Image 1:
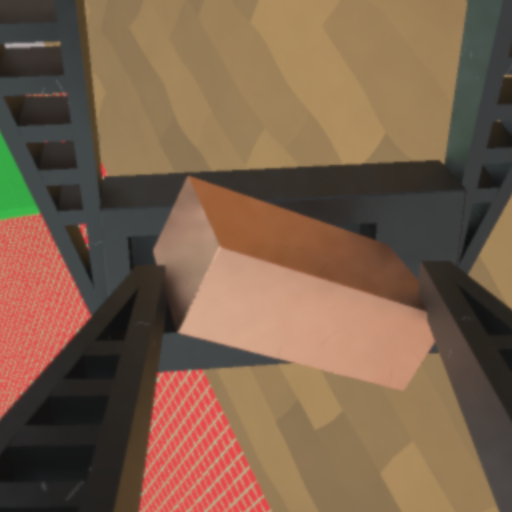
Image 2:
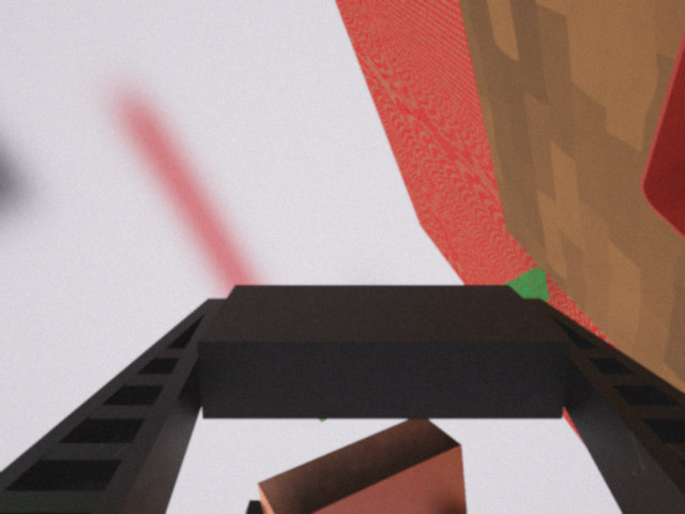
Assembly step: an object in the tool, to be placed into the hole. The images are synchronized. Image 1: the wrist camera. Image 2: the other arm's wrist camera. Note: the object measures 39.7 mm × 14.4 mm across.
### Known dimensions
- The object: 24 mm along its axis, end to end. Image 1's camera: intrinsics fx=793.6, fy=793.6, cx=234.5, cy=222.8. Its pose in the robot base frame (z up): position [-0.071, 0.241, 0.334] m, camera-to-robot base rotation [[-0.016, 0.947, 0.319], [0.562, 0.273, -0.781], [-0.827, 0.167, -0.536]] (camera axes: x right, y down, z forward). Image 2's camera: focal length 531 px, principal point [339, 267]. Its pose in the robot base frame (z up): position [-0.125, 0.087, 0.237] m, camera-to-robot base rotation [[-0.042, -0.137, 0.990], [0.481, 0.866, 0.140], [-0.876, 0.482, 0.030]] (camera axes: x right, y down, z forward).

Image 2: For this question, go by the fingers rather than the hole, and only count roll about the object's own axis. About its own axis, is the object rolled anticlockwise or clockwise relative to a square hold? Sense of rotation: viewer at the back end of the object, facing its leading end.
Clockwise
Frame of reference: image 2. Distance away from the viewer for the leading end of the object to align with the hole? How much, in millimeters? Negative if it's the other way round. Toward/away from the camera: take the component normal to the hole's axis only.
12.9
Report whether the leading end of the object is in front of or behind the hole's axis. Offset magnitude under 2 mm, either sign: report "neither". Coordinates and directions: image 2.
In front
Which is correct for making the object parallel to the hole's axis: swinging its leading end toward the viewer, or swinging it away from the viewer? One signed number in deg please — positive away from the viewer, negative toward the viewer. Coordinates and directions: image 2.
2
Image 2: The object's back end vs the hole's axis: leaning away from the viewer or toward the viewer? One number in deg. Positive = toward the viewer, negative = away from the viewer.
-2
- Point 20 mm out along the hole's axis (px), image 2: [348, 460]
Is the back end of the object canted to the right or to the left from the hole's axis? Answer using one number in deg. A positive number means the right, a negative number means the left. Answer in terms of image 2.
8
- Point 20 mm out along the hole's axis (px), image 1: [267, 337]
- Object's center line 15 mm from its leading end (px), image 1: [301, 292]
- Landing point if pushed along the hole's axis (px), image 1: [265, 218]
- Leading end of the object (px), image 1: [274, 247]
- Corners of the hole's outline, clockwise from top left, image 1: [127, 236], [377, 222], [370, 320], [135, 335]
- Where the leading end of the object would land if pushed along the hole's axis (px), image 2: [361, 410]
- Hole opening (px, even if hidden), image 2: [348, 380]
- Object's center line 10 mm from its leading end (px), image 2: [366, 503]
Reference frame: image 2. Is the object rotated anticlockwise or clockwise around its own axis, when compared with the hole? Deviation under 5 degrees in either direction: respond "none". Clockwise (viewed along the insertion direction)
Clockwise
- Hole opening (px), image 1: [254, 280]
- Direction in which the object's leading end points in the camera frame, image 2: [-0.13, -0.95, -0.28]
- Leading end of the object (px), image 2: [360, 463]
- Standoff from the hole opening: 11.8 mm
